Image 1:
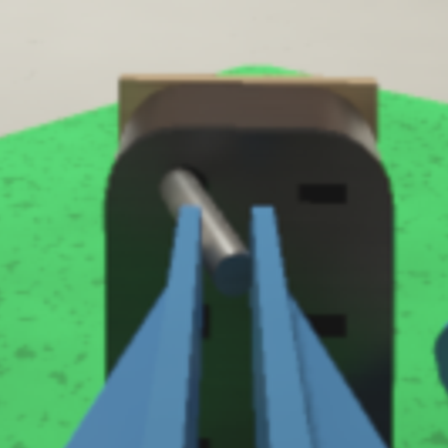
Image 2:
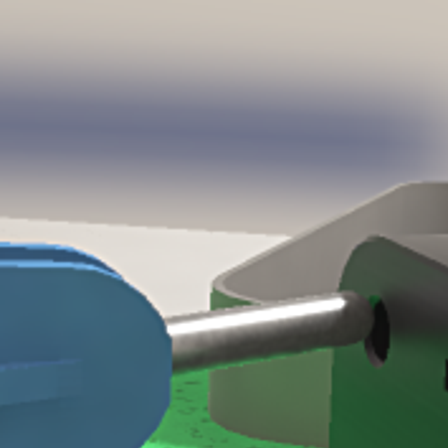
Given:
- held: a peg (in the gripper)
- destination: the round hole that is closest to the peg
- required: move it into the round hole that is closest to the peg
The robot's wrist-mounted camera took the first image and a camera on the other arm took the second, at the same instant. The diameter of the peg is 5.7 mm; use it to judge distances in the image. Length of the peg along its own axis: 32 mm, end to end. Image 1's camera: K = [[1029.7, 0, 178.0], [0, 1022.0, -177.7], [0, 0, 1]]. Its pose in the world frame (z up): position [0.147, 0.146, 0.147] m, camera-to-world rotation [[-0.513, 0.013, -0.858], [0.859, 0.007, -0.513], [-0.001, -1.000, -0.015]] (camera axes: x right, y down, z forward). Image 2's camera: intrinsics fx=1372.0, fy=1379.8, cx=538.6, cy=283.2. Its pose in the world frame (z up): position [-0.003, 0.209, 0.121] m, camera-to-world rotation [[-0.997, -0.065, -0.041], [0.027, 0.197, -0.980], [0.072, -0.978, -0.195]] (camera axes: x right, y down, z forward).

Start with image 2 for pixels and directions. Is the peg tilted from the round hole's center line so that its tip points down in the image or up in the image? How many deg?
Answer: up, 5.2 degrees
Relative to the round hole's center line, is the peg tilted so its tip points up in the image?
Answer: yes
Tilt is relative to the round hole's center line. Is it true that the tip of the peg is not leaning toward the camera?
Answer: Yes
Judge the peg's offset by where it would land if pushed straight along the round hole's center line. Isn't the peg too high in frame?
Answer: Yes
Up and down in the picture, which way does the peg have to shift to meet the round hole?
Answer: Down
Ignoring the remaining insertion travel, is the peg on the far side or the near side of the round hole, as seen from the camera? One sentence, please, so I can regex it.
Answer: It is on the far side.
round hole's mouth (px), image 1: (185, 190)
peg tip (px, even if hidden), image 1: (174, 182)
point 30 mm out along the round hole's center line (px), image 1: (172, 277)
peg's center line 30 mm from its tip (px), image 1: (231, 267)
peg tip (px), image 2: (367, 314)
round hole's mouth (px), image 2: (375, 331)
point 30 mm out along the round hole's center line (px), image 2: (87, 346)
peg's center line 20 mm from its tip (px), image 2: (209, 340)
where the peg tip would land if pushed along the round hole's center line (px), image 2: (370, 314)
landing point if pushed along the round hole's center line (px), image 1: (174, 181)
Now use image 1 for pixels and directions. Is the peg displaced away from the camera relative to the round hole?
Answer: No
